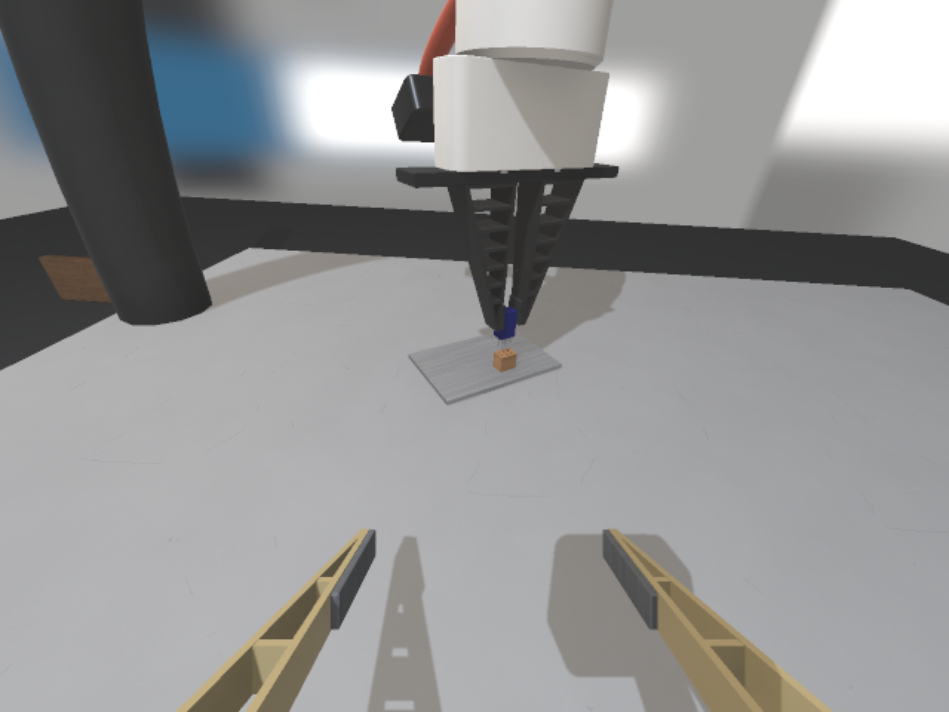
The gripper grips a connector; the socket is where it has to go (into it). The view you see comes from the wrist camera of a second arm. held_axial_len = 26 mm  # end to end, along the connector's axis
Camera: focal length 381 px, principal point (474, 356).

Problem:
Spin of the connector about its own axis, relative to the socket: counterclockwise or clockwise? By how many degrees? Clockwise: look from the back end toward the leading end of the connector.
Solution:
Unclear from this view: somewhere between 11° clockwise and 43° counterclockwise. A closer look or another angle would help.
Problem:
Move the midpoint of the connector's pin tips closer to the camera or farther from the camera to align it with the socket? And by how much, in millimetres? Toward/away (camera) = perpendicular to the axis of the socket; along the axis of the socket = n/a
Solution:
2.3 mm closer
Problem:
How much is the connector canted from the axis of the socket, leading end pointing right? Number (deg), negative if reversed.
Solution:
0
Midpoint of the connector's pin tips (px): (503, 345)
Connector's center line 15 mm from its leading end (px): (505, 325)
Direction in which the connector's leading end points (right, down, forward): [-0.03, 0.85, 0.53]
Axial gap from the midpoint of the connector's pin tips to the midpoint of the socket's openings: 4.4 mm
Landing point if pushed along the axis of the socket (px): (502, 350)
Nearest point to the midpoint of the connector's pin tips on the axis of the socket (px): (506, 347)
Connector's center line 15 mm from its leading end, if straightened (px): (505, 325)
